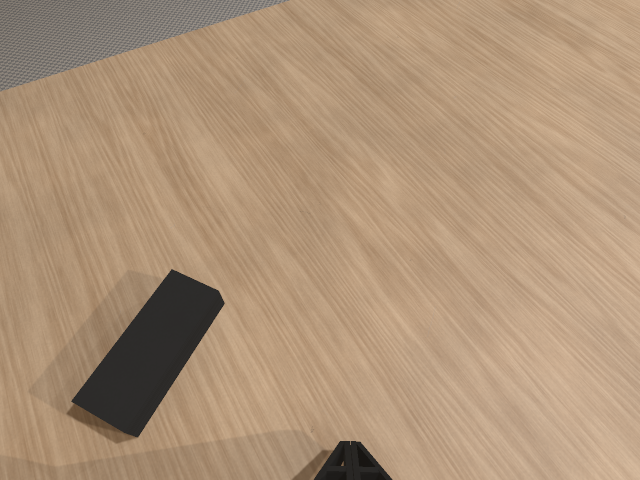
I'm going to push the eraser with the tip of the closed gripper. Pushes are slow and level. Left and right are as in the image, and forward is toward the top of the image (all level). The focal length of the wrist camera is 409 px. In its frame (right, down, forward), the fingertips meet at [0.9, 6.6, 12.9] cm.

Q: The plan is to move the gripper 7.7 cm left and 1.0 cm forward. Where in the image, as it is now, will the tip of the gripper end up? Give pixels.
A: [114, 414]

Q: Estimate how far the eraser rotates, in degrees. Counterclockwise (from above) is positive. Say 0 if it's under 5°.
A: -19
